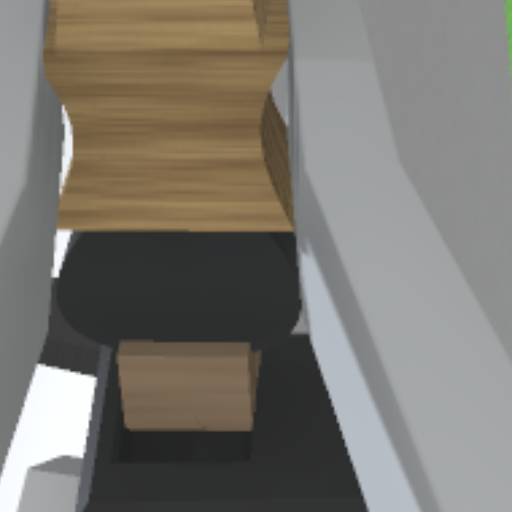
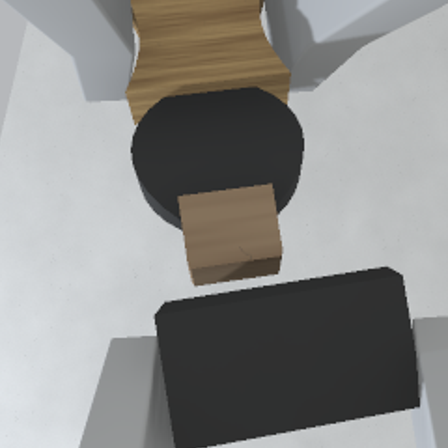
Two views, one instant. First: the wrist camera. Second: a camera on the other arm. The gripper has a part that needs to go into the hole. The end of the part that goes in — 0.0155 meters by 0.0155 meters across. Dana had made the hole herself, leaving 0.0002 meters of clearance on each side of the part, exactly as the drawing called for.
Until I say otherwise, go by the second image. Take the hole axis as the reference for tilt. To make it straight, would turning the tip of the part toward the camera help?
No
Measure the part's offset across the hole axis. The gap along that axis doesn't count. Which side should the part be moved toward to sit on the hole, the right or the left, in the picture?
left
